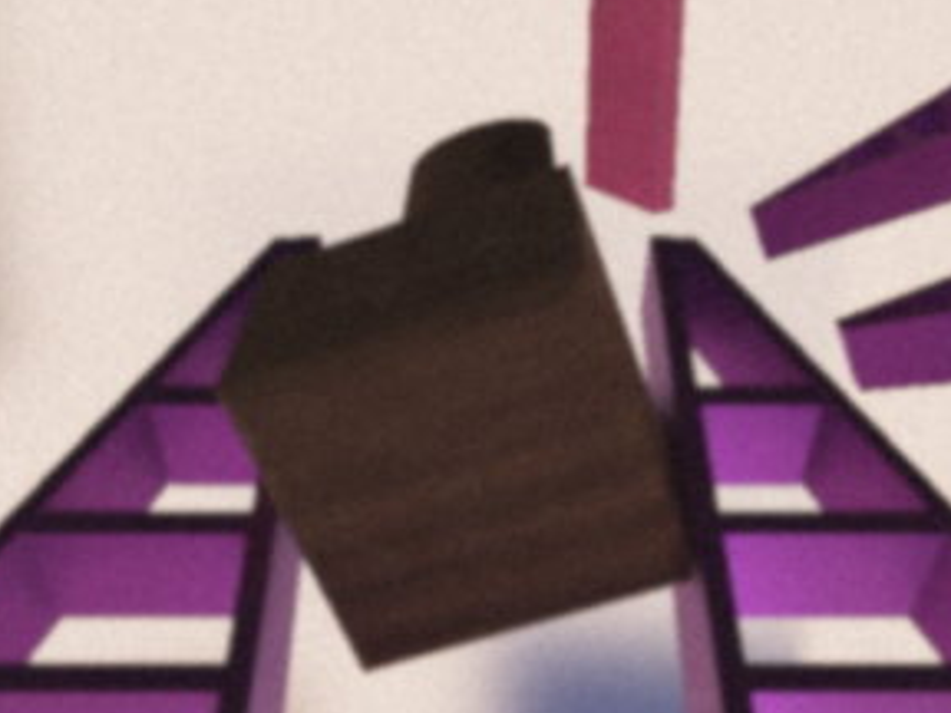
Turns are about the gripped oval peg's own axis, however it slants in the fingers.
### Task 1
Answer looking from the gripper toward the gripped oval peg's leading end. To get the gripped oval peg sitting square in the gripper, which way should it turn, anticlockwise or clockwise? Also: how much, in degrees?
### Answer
20° clockwise
